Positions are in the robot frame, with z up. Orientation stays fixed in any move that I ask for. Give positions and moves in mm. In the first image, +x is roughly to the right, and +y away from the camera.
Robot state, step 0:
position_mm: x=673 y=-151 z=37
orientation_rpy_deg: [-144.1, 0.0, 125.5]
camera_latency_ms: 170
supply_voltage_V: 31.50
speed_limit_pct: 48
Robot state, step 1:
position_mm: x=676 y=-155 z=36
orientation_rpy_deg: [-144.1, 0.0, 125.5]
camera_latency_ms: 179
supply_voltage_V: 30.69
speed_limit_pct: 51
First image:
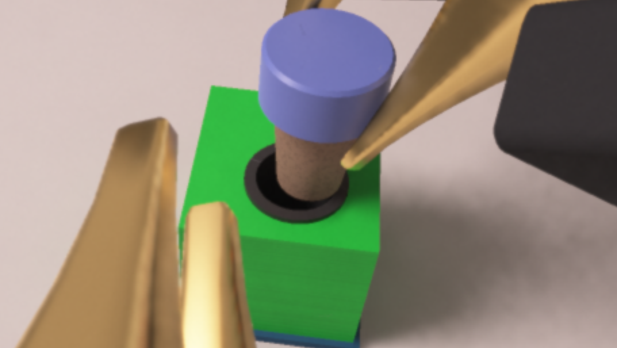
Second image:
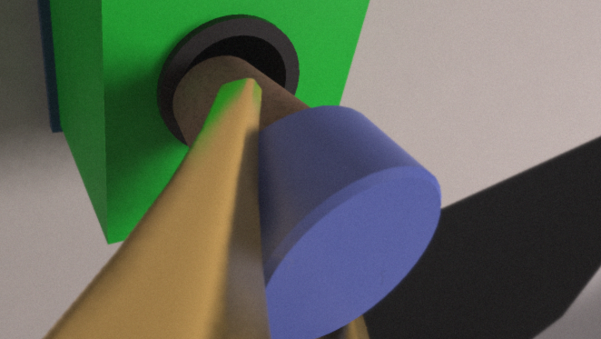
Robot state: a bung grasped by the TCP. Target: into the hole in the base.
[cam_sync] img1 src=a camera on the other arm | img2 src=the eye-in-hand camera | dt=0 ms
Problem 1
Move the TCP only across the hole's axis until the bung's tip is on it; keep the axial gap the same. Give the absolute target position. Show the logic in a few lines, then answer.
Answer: Now at x=676 y=-155 z=36
Move by x=-4 y=-1 z=0
x: 676 - 4 = 672
y: -155 - 1 = -156
z: 36 + 0 = 36
Final answer: x=672 y=-156 z=36
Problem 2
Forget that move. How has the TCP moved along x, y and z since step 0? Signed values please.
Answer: x=3 y=-4 z=-1
